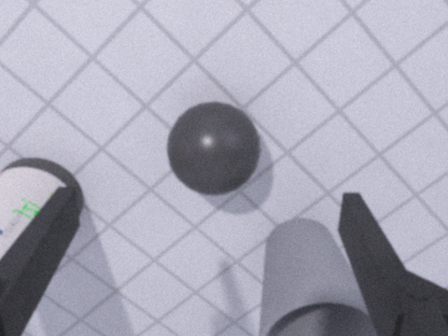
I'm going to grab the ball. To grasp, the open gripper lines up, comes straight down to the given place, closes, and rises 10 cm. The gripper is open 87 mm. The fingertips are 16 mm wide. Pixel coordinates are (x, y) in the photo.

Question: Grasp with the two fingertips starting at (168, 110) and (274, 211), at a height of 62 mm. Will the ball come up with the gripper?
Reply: No.
